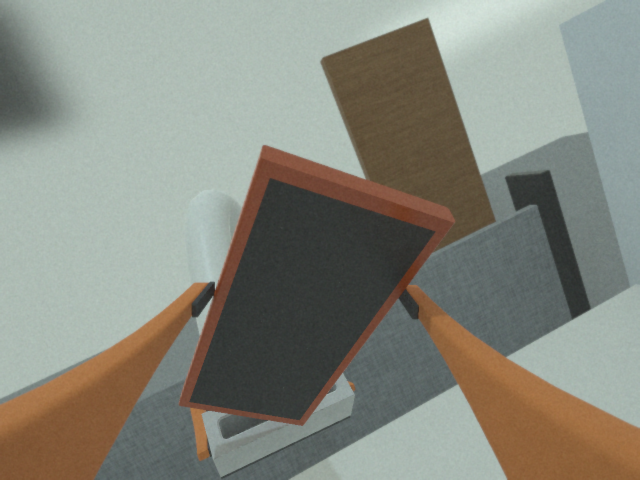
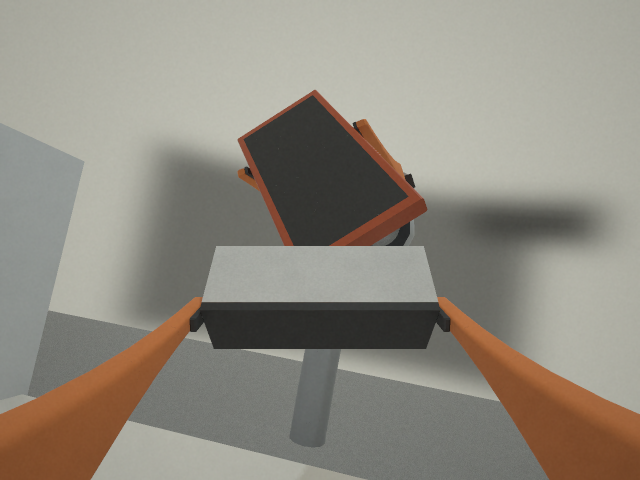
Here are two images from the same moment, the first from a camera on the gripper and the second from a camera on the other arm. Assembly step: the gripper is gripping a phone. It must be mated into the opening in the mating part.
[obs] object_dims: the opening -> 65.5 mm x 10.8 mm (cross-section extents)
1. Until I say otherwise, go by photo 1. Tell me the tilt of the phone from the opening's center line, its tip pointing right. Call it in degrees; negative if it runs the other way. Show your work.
Tip at (244, 407)
50 mm back along its center line: (275, 350)
If it were straight, that would be at (233, 354)
The difference has a component of 42.3 px right
At about 2.44 px/mm, that's 42.3 / 2.44 = 17.3 mm
Its tail end leans asin(17.3 / 50) = 20° that way, so its tip points left
=> -20
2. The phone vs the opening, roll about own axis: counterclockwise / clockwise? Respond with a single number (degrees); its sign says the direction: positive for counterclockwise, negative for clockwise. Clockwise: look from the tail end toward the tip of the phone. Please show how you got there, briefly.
Across its tip, its midline runs from (180, 397) to (304, 417)
Matched to the opening, that would run from (179, 425) to (299, 393)
So it's rolled about 25° clockwise
=> -25
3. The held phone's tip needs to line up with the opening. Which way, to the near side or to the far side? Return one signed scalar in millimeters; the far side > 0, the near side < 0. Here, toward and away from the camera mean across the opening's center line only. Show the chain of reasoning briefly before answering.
Photo 1: tip at (244, 407), opening at (280, 403)
Photo 2: tip at (362, 242), opening at (320, 266)
Let g be the gap along the axis, d the offset away from photo 1's camera, and s the offset to the right in photo 1
s ≈ -18.1 mm
In photo 1 it looks 0.3 mm out along the axis: 0.42 g + 0.91 d + 0.08 s = 0.3
In photo 2 it looks 10.3 mm out along the axis: 0.75 g + 0.65 d - 0.13 s = 10.3
Solving: g = 14.9 mm, d = -4.9 mm
=> +4.9
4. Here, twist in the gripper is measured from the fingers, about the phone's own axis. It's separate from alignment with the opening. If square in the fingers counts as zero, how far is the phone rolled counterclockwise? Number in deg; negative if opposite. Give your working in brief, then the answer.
Across its tip, its midline runs from (180, 397) to (304, 417)
Square in the fingers, that would run from (180, 396) to (304, 418)
So it's rolled about 1° counterclockwise
=> +1
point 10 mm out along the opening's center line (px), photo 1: (279, 395)
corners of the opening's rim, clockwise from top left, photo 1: (217, 420), (329, 372), (338, 388), (223, 439)
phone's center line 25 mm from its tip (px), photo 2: (341, 210)
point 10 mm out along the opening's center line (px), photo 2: (320, 248)
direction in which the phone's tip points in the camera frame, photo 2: [0.34, 0.61, -0.72]
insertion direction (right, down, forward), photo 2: [0.00, 0.70, -0.71]
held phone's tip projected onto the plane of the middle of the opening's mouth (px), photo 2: (365, 268)
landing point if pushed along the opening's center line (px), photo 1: (247, 420)
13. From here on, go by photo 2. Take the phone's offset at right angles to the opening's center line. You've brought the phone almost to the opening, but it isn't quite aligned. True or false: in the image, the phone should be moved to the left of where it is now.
True
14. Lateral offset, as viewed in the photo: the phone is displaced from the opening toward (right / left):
Right
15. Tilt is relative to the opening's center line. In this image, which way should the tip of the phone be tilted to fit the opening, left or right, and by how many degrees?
Left, 20 degrees
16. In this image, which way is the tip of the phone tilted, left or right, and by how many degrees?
Right, 20 degrees
